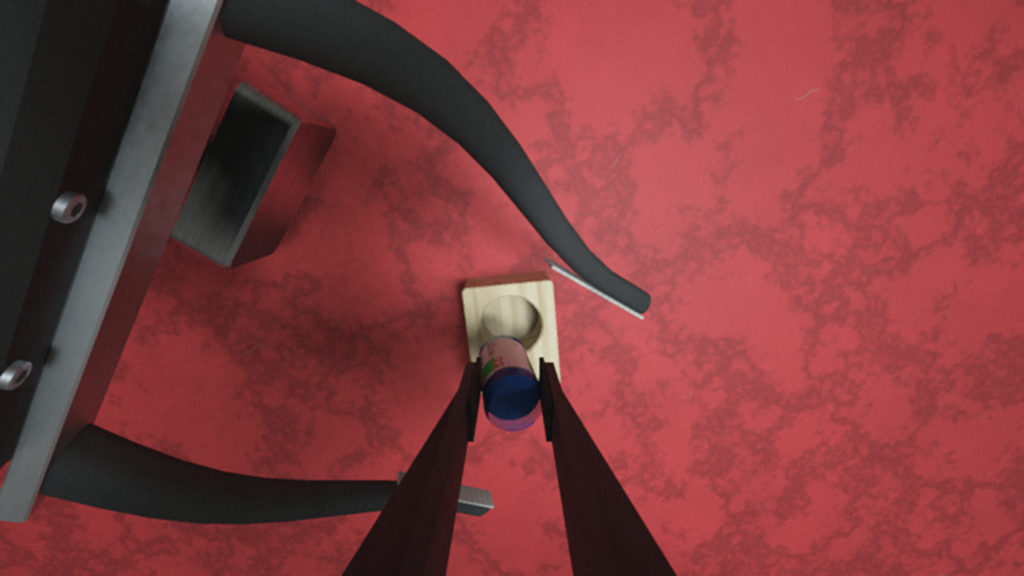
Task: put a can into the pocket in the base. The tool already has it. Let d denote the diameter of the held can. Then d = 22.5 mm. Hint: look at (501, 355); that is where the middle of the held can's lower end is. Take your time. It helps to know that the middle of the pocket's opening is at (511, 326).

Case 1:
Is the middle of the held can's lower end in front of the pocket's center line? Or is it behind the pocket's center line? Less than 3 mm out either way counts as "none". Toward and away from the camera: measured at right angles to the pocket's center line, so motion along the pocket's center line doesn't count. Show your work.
Leading end at (501, 355), pocket at (511, 326)
Gap along the axis ≈ 20.1 mm
Pushed straight in, it lands at (502, 341)
Its miss has a component of 14.9 px away from the viewer
Scale that way ≈ 1.83 px/mm
Offset = 14.9 / 1.83 = 8.1 mm
Final answer: behind
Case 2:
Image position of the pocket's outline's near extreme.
(512, 296)
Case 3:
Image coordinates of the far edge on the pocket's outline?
(510, 355)
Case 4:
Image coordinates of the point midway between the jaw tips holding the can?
(510, 373)
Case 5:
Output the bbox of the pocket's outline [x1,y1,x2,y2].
[480, 296, 541, 355]
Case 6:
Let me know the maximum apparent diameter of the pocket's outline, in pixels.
62
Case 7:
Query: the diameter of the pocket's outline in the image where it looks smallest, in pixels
58
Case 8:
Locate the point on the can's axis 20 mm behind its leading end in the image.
(506, 373)
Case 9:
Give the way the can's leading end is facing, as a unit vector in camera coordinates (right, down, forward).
[-0.12, -0.22, 0.97]
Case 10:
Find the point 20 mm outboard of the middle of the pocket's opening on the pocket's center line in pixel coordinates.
(511, 339)
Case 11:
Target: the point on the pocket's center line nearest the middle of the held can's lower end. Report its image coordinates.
(511, 339)
